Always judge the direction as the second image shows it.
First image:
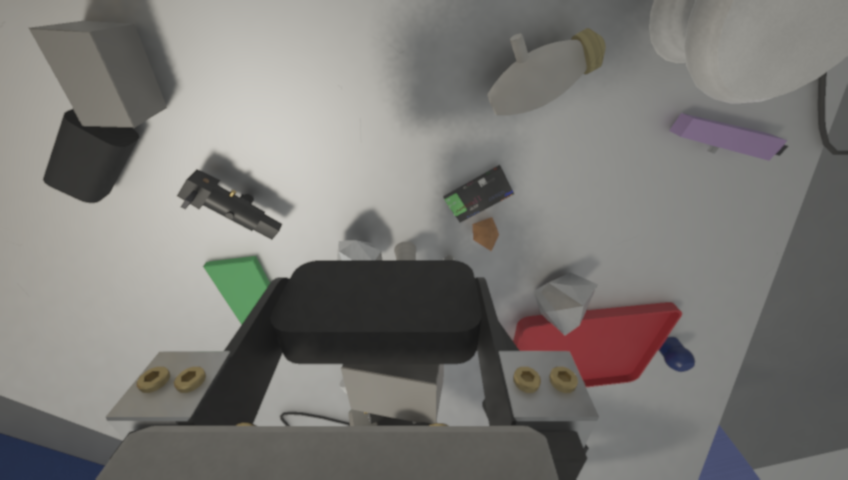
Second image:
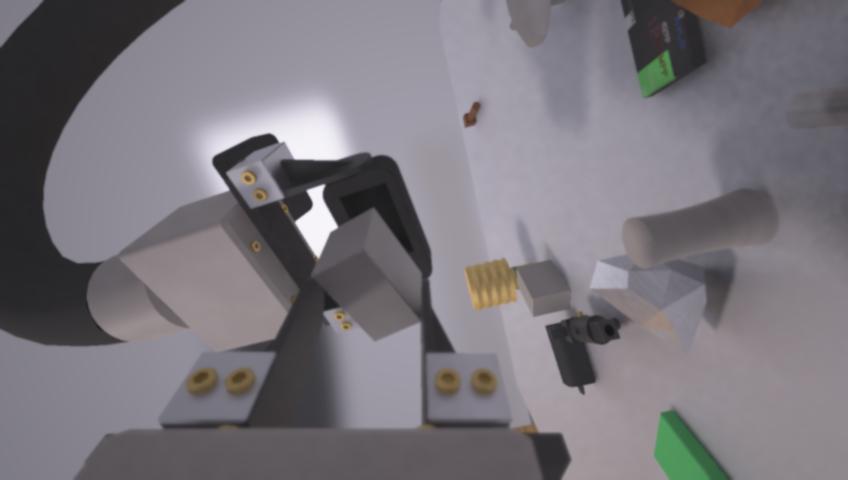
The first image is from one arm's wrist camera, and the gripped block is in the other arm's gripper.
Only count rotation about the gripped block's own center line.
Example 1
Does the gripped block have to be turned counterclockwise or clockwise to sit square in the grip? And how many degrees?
32 degrees clockwise
